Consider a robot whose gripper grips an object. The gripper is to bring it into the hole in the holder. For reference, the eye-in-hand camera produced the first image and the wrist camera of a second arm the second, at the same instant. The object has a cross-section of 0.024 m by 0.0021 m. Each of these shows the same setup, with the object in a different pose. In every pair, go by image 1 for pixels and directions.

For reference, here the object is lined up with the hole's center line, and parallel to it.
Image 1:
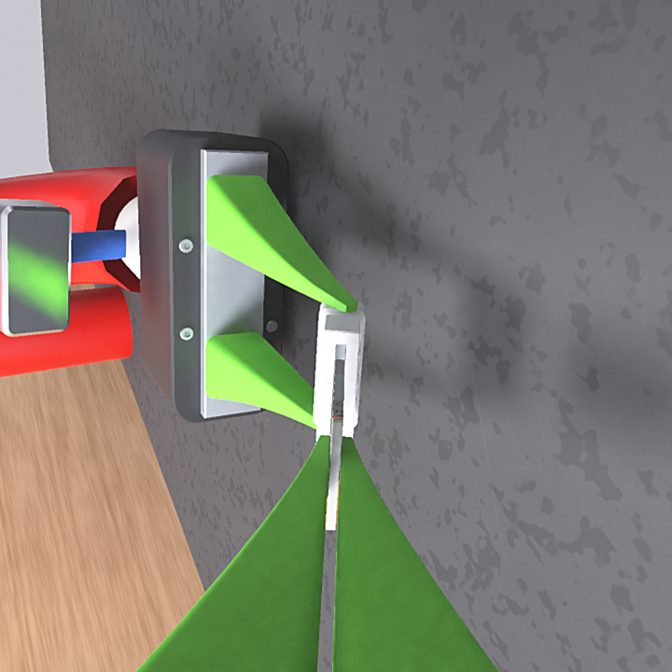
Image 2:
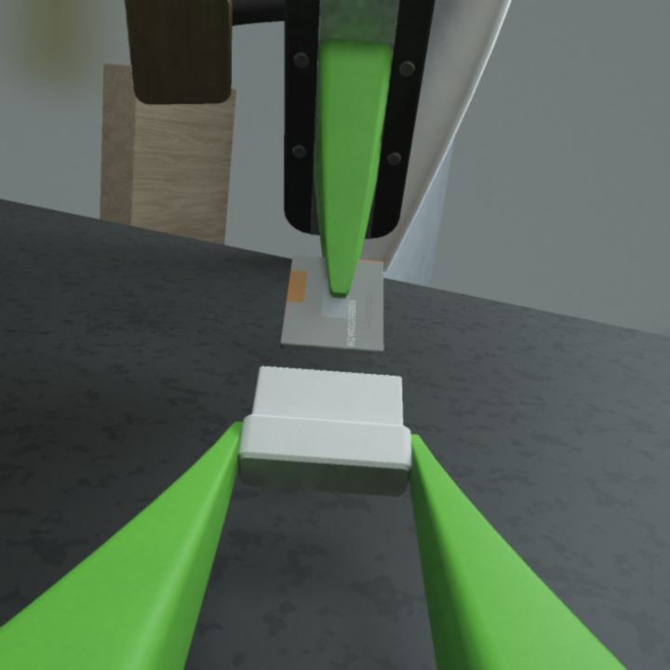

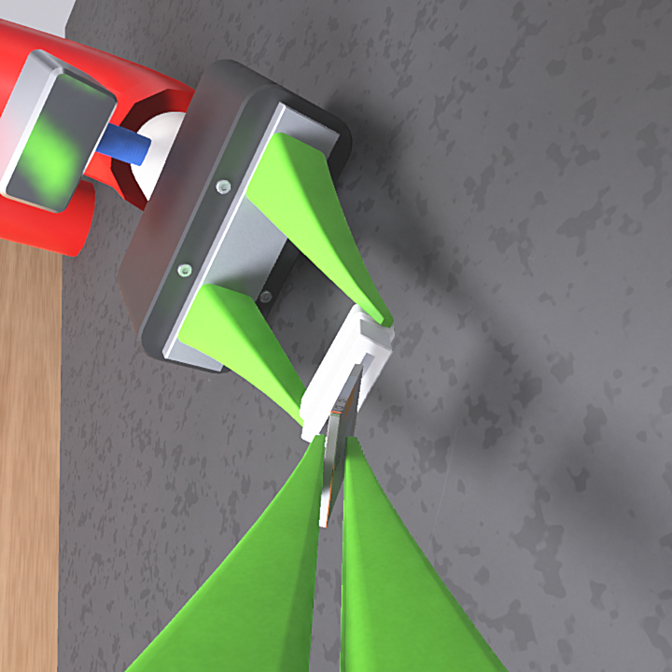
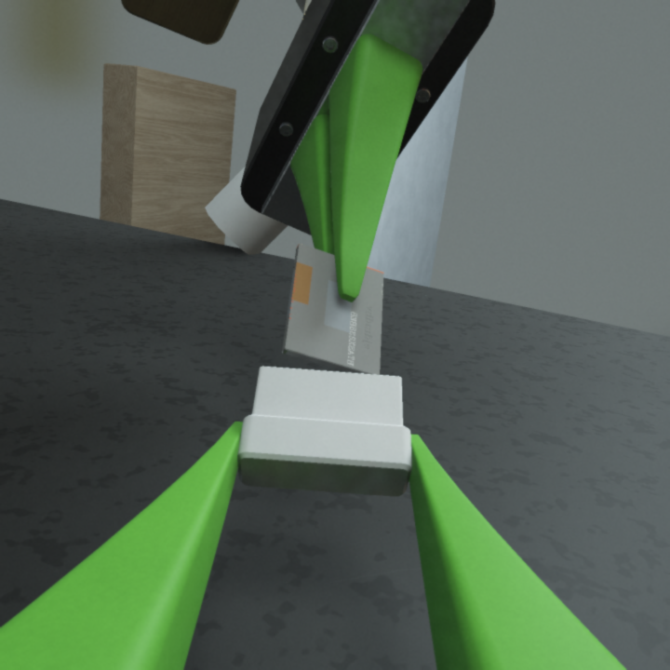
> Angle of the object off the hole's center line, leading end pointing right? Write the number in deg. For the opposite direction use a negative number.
9

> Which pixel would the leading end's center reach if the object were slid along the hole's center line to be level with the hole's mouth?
[352, 399]

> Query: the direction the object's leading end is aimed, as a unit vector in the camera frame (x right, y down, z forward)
[0.17, -0.24, 0.95]

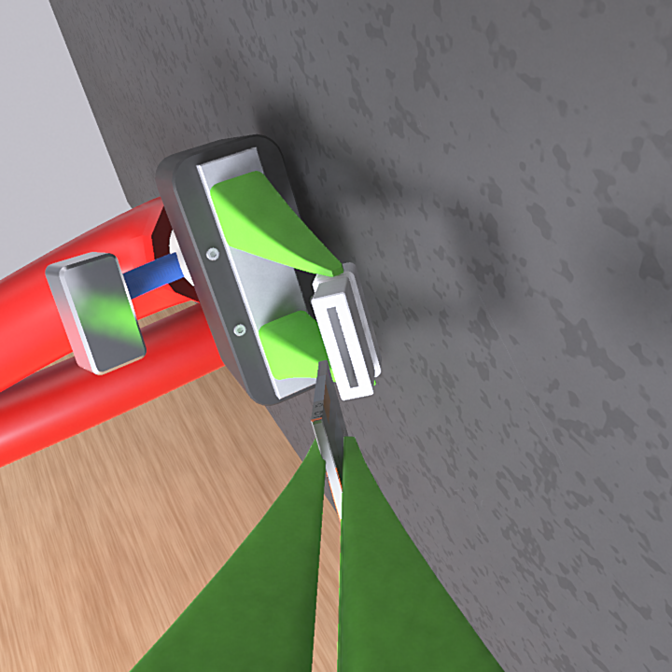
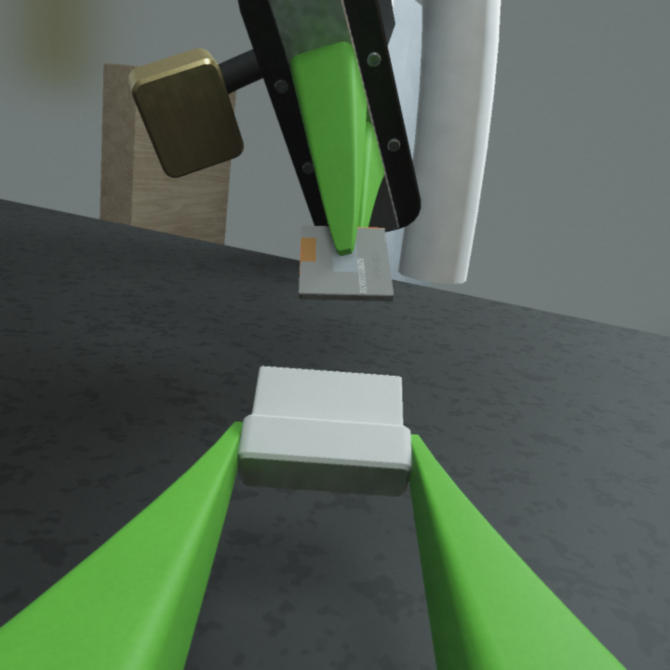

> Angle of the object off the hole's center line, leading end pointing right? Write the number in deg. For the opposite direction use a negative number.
-4

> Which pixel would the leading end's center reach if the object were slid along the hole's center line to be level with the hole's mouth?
[346, 357]

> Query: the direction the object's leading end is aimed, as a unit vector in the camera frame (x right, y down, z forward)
[0.02, -0.31, 0.95]
